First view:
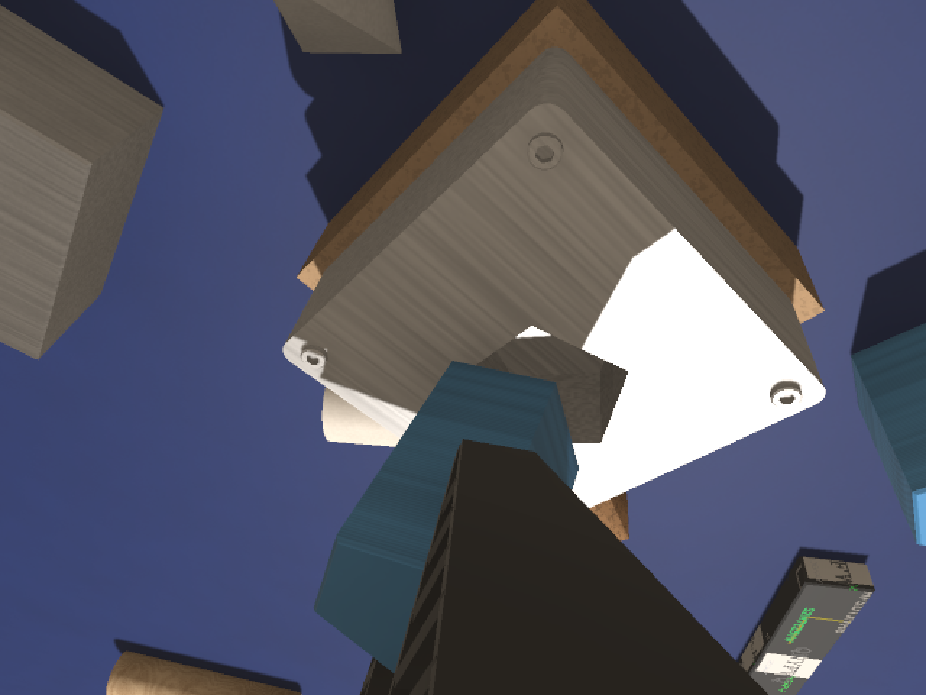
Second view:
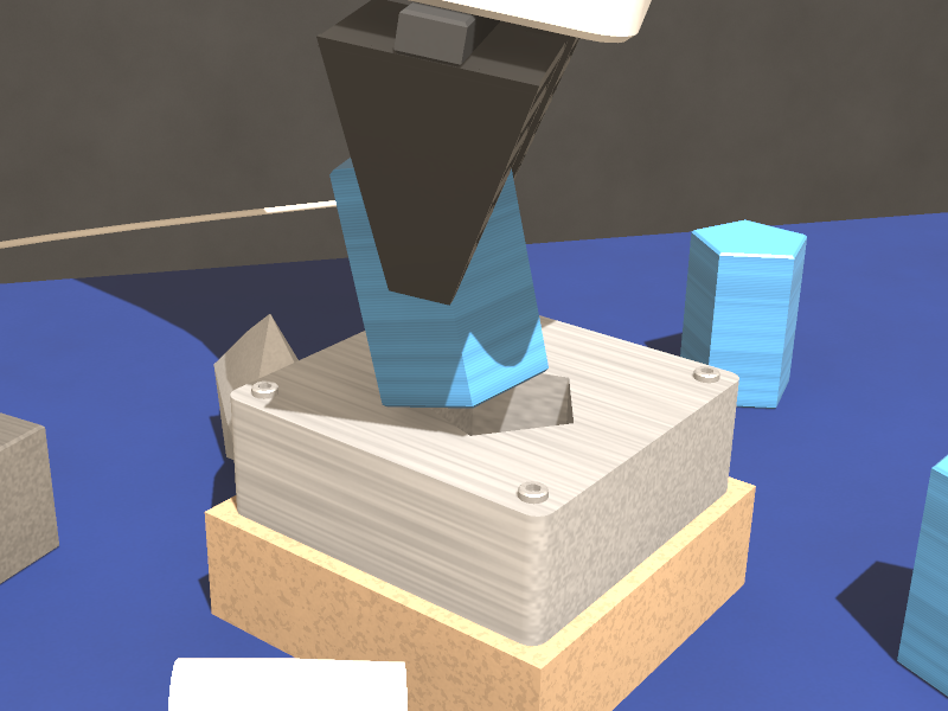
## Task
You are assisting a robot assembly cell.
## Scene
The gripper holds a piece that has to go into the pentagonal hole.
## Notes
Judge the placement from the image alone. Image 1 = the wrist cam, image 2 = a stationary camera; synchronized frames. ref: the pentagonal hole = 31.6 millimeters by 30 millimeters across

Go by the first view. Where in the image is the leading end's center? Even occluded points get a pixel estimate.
(501, 426)
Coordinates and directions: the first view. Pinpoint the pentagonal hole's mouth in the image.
(543, 395)
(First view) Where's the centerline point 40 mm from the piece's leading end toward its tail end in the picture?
(416, 602)
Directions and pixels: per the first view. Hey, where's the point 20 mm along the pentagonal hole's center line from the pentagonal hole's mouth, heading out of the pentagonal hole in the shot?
(536, 480)
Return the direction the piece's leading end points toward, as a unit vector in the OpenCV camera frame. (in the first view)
[0.34, -0.52, 0.79]
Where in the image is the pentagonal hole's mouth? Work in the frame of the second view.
(499, 397)
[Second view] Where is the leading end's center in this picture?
(463, 381)
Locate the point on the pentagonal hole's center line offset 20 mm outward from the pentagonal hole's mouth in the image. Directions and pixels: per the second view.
(502, 298)
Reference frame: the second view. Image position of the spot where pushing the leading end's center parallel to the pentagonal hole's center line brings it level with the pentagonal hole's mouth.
(463, 407)
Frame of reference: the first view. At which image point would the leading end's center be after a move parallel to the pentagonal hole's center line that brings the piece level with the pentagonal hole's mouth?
(504, 405)
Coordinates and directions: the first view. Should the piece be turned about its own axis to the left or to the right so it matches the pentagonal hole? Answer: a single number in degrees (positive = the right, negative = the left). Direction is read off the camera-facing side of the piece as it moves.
26
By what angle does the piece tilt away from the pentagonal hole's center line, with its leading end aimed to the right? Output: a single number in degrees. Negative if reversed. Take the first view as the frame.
12
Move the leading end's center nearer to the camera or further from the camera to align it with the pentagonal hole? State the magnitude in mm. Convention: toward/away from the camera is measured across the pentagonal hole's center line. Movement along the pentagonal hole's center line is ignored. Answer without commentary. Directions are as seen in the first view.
Nearer, 3.9 mm
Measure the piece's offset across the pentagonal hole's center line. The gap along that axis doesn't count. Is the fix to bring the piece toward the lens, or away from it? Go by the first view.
Toward the lens, 3.9 mm.
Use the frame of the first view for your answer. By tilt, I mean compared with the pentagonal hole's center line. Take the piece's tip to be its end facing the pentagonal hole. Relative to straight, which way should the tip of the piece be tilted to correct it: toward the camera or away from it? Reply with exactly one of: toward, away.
toward
